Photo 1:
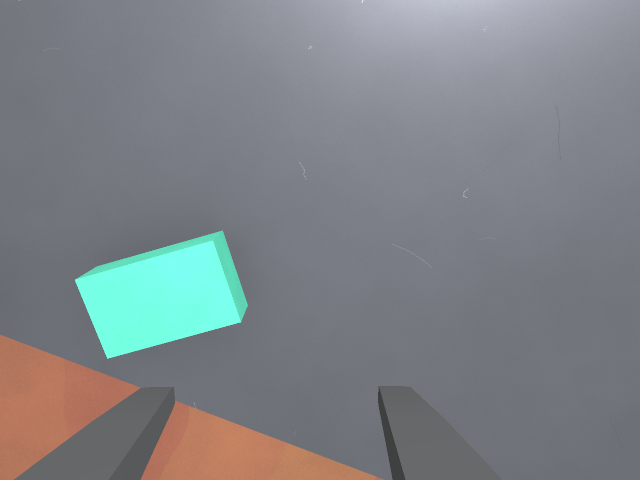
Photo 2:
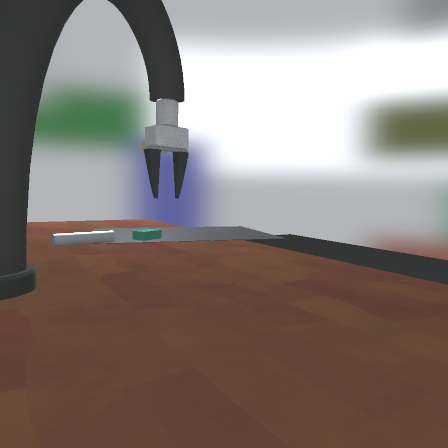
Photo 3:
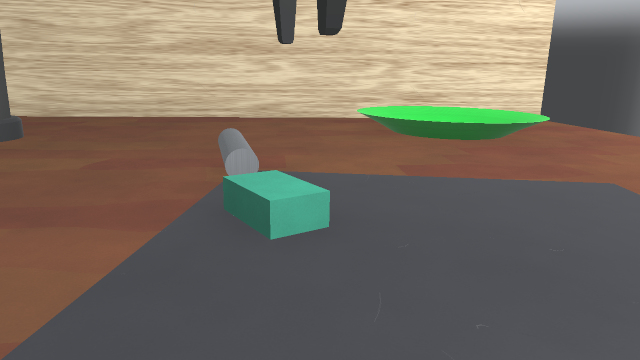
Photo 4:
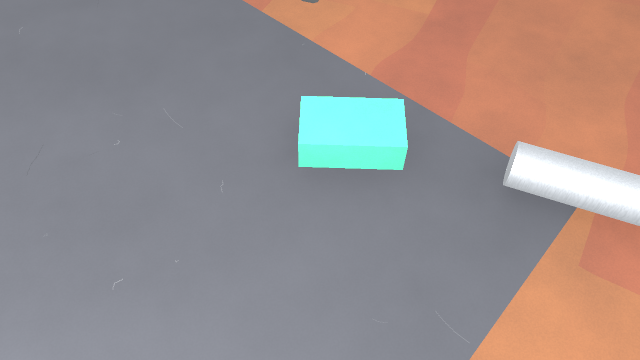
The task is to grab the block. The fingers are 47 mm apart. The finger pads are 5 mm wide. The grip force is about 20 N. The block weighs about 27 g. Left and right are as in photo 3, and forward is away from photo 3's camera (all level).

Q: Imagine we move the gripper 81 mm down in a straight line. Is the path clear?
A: No.
